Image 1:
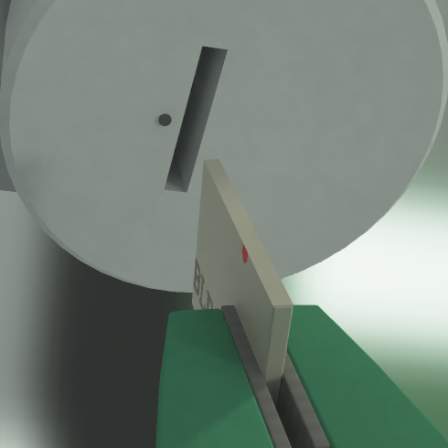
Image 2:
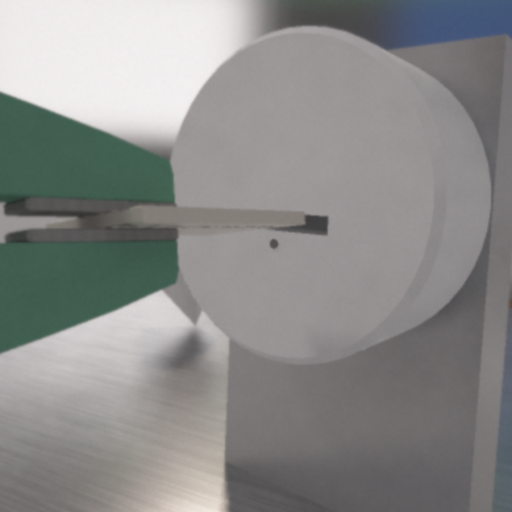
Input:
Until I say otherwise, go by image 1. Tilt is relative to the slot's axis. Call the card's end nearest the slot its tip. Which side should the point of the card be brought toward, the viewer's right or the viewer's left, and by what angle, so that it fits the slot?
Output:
The viewer's right, 3.0°
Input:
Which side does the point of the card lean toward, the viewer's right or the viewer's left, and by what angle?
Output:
The viewer's left, 3.0°
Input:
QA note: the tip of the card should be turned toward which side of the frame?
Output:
Right
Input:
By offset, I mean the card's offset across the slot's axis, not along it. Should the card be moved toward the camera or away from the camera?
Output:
toward the camera
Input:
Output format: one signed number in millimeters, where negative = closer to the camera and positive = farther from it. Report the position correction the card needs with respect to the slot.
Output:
-7
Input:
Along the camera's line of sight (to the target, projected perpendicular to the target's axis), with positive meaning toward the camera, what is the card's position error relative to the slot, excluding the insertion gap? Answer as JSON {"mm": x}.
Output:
{"mm": -7}
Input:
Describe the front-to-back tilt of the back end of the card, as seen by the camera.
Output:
Leaning toward the camera
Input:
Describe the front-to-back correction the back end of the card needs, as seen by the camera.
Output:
Leaning away from the camera
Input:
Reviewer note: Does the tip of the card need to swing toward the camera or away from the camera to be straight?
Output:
The tip needs to swing 3.1° toward the camera.
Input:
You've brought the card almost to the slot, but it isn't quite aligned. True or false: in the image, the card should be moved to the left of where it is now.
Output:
False
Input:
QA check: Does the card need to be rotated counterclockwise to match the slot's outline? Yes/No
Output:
No
